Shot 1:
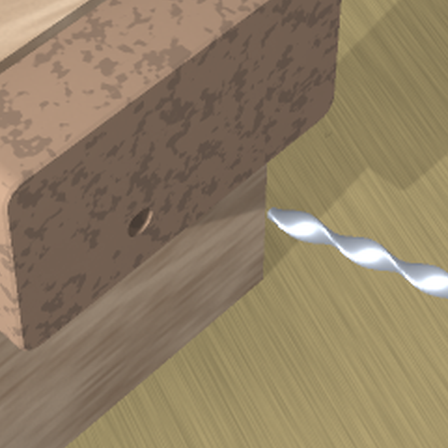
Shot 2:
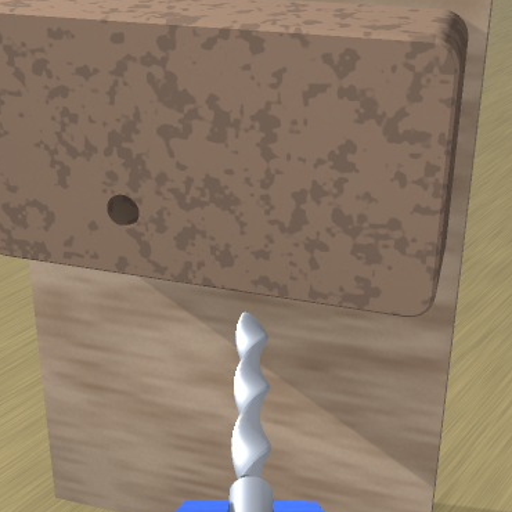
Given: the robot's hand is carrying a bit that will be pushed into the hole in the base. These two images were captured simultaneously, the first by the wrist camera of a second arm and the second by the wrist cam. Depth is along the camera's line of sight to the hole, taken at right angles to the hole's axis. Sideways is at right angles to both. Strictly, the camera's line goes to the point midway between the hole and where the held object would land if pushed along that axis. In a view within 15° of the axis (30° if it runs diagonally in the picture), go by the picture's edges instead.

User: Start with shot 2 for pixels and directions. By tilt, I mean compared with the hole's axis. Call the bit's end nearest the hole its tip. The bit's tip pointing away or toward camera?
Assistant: away
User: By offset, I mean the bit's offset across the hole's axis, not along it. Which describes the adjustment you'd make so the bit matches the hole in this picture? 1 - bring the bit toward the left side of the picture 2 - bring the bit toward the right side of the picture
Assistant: 1
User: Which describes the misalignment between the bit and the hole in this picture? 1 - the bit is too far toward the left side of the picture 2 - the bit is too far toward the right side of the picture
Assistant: 2
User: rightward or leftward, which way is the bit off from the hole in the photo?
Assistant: rightward
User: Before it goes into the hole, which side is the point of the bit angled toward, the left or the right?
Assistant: It's angled toward the left.
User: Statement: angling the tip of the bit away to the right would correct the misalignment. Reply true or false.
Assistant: true
